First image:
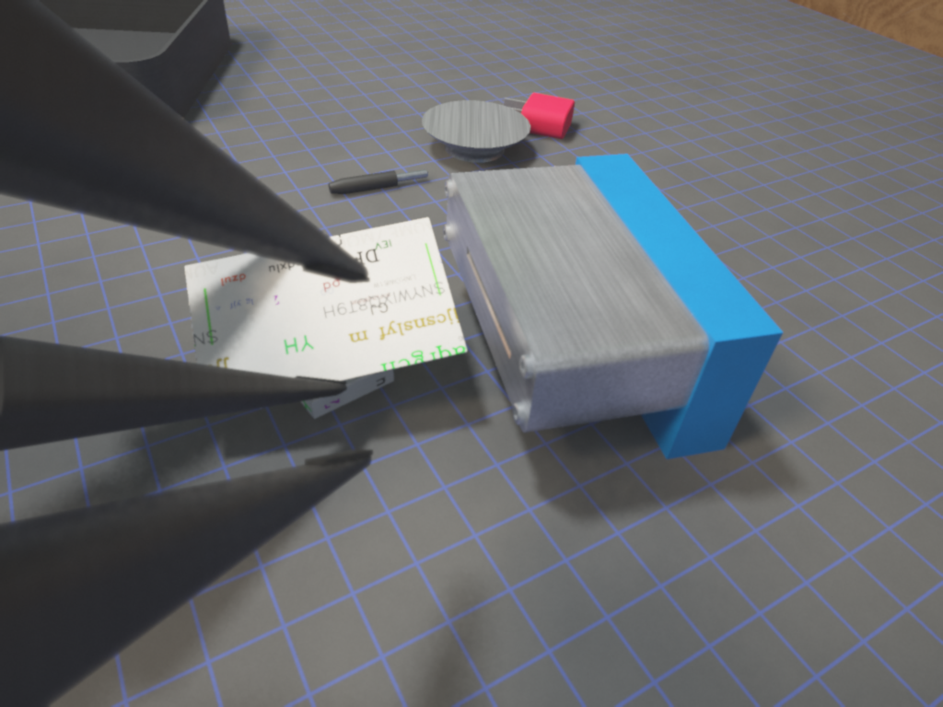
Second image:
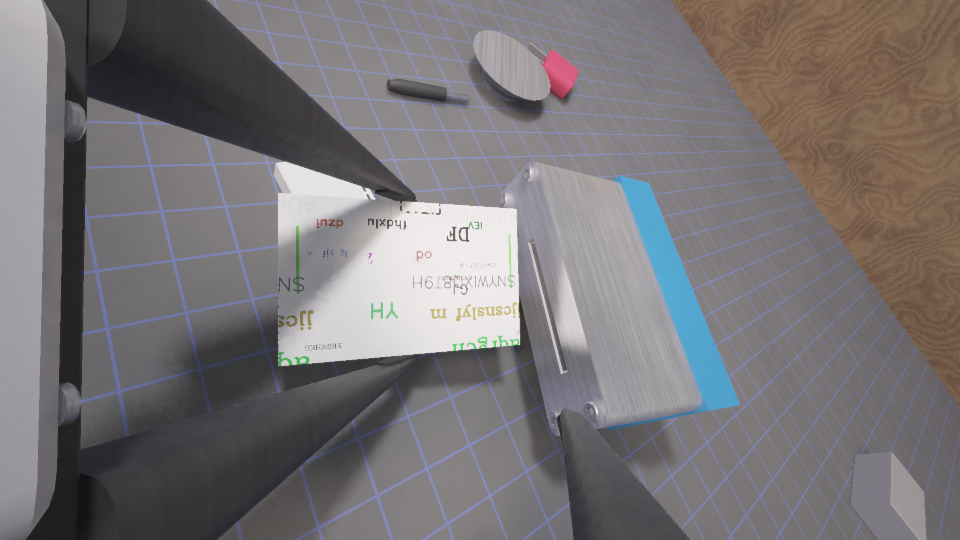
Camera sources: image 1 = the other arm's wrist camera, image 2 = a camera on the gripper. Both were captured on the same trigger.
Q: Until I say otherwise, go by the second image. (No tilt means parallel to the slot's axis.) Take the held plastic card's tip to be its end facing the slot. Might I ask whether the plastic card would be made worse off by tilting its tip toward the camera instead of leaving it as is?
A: Yes
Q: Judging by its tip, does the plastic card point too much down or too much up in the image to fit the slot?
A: up
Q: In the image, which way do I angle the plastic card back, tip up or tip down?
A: Tip down
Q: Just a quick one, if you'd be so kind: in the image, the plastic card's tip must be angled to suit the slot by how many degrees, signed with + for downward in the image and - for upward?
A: +4°
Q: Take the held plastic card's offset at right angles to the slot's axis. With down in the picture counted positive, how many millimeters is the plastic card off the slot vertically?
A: -9.7 mm
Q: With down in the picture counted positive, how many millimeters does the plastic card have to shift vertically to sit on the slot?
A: 9.7 mm
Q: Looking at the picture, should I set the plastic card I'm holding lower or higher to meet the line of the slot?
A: lower
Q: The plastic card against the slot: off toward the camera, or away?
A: away
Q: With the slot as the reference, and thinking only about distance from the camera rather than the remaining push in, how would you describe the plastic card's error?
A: Further from the camera than the target
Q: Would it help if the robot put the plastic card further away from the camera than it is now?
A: No
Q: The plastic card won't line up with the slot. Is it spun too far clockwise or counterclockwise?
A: It's spun 23° too far clockwise.
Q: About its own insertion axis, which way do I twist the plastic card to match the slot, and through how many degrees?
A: Counterclockwise, through 23 degrees.
